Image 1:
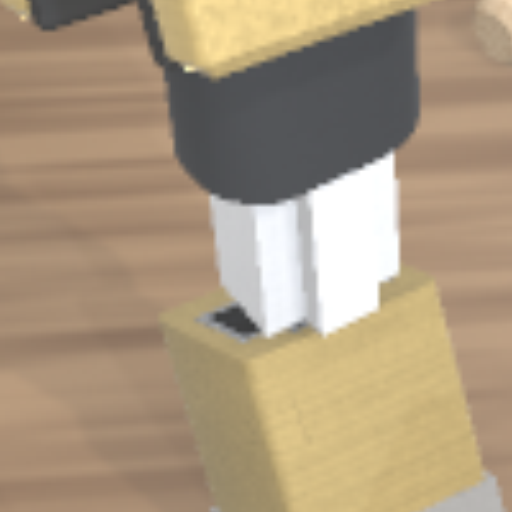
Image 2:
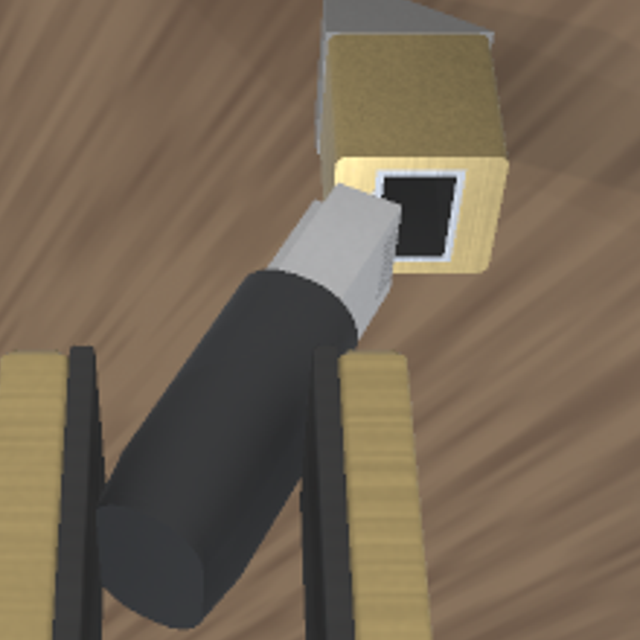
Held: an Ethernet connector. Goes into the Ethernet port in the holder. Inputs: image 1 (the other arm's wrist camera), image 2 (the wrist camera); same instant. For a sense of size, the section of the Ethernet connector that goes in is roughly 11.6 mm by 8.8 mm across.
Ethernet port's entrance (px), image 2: [414, 217]
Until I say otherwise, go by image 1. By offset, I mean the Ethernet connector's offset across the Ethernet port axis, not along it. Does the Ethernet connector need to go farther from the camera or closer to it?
Farther from the camera, by 4.8 mm.
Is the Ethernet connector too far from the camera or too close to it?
Too close to the camera, by 4.8 mm.
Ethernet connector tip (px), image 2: [365, 235]
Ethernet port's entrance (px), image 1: [294, 298]
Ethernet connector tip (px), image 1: [310, 280]
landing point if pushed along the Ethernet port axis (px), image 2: [363, 214]
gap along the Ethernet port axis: 2.7 mm
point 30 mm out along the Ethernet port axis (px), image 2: [441, 473]
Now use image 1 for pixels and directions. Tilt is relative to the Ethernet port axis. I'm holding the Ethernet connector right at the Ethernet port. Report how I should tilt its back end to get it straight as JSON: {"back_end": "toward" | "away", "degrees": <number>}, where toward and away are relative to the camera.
{"back_end": "away", "degrees": 27.1}
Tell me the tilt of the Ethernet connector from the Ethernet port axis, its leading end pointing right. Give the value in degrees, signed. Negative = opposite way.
-7.3
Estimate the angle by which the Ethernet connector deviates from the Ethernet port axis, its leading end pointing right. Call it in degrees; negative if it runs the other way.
-7.3
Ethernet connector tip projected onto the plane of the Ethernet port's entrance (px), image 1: [320, 313]
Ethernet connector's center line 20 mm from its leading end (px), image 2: [274, 374]
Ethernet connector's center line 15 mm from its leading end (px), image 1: [298, 132]
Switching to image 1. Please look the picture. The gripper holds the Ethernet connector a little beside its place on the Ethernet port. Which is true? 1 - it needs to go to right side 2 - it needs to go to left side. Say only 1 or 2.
2
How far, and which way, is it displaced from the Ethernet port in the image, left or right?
1.6 mm right
